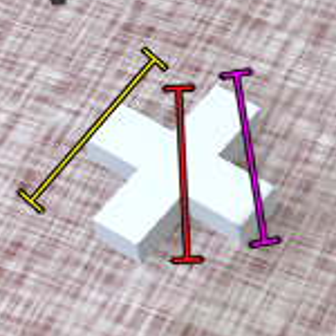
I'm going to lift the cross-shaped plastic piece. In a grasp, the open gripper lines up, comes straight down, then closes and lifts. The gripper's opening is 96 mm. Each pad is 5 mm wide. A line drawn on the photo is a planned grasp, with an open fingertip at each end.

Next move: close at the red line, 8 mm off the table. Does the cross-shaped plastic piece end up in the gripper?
Yes
